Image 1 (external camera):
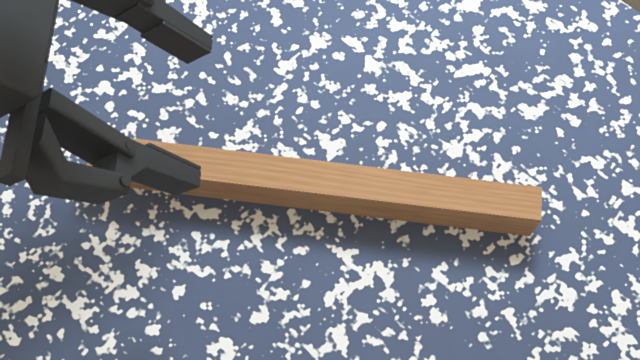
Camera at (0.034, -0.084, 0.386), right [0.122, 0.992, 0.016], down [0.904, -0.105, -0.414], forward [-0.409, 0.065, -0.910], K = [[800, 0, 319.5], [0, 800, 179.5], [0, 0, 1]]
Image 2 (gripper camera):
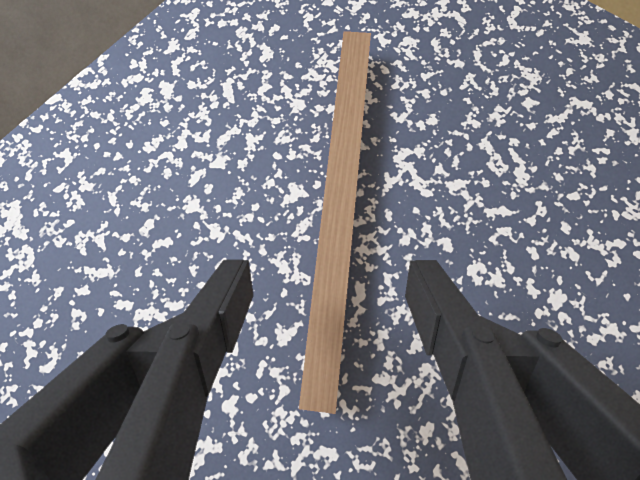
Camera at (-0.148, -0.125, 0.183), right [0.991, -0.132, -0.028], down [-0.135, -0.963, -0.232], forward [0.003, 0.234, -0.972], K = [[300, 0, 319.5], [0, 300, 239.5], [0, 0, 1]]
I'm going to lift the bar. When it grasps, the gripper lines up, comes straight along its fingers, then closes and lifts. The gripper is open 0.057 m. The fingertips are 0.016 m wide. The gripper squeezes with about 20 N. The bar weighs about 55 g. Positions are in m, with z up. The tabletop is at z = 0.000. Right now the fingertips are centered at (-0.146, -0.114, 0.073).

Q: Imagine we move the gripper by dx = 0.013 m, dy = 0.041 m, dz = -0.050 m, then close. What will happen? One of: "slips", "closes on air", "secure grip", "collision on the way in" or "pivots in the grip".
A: secure grip

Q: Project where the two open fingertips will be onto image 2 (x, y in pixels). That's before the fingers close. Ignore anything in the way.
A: (290, 212) and (391, 212)
